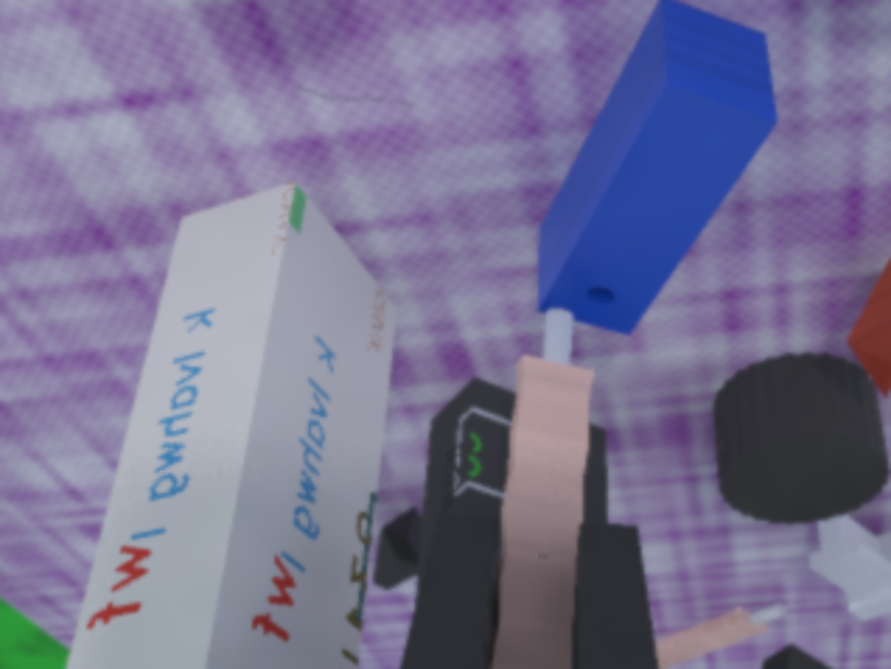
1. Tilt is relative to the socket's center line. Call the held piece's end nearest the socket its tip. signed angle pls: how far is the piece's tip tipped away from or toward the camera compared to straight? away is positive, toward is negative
-9°
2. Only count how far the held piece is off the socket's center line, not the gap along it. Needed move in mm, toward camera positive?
3.5 mm
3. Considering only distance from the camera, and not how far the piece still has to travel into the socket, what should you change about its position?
Move it closer to the camera
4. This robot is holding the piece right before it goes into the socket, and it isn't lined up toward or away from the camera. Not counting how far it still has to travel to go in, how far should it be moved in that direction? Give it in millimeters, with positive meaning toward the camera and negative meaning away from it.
+3.5 mm
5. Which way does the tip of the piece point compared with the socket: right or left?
Right
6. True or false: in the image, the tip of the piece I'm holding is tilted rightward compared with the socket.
True
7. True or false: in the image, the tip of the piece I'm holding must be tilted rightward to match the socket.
False
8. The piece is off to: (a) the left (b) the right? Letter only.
a
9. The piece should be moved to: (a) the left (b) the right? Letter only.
b
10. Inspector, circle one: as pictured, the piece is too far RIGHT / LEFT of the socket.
Left
